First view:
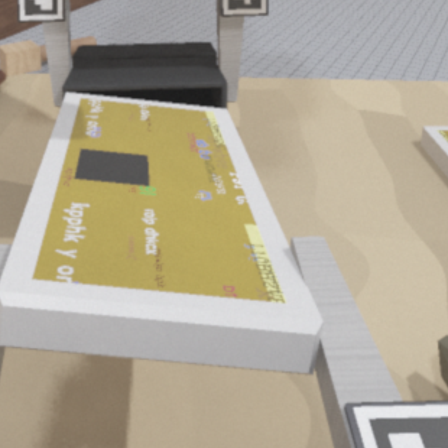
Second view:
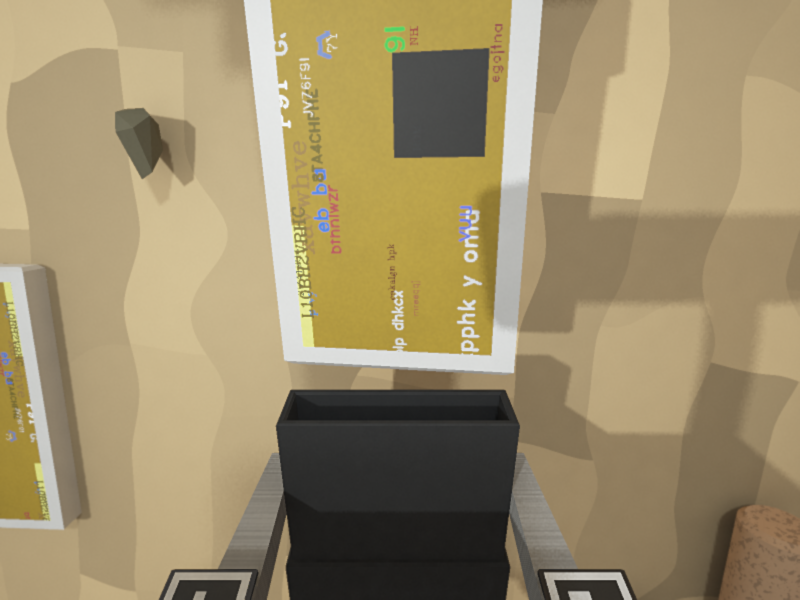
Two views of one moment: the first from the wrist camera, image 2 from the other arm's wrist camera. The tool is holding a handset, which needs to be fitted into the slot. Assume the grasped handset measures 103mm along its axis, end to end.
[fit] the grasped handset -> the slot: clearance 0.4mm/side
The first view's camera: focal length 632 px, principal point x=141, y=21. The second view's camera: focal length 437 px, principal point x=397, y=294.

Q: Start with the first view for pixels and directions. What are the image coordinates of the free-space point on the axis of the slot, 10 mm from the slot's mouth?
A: x=145, y=113
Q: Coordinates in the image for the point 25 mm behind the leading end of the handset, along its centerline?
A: x=146, y=144
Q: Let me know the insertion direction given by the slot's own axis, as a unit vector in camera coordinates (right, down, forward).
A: [0.01, -0.14, 0.99]
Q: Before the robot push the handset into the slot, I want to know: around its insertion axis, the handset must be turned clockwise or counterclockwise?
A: Counterclockwise
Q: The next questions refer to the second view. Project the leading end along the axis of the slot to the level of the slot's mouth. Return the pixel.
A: x=398, y=406
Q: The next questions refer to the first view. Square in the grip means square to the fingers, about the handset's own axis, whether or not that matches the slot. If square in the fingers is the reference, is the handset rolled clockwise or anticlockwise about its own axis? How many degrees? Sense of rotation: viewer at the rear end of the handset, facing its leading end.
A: 8° clockwise
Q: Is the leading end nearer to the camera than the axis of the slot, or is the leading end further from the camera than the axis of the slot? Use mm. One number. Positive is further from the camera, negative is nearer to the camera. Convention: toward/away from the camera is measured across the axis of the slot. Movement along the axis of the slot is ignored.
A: -0.5
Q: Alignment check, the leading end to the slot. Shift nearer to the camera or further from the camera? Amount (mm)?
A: 0.5 mm further
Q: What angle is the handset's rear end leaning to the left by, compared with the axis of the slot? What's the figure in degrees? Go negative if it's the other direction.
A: -1
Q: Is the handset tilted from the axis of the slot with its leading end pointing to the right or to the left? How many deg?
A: 1° left
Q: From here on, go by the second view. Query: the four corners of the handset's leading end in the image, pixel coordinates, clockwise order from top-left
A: x=303, y=350, x=503, y=360, x=506, y=375, x=293, y=363
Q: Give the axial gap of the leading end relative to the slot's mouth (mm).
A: 12.0
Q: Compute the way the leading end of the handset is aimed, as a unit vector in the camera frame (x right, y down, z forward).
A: [0.02, 0.95, 0.32]
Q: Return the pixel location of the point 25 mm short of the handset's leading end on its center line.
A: x=396, y=253
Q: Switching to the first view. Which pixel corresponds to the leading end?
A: x=145, y=114
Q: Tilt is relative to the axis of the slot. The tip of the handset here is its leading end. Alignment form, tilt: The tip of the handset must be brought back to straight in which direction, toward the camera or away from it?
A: The tip must be brought back 3° away from the camera.
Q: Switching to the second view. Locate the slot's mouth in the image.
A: x=397, y=405
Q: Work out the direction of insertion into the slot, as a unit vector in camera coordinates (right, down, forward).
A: [0.00, 0.93, 0.36]
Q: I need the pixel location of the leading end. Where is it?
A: x=398, y=361
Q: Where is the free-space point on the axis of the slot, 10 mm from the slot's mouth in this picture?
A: x=397, y=368
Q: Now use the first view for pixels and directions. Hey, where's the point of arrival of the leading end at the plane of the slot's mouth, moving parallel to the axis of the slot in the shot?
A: x=145, y=103
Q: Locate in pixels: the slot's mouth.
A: x=145, y=105
